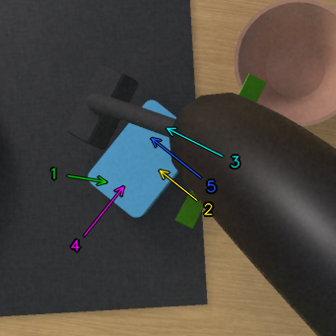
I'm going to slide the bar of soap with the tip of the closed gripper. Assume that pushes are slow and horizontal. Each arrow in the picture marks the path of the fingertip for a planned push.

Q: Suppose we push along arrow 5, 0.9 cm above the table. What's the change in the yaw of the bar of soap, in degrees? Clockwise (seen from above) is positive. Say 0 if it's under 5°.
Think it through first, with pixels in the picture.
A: The push goes from (200, 177) to (152, 138).
In the picture, it goes mostly left.
The center of mass is at (145, 159).
The push's line passes above the center of mass.
Pushing left, above the center of mass, turns it counterclockwise.
Answer: -34
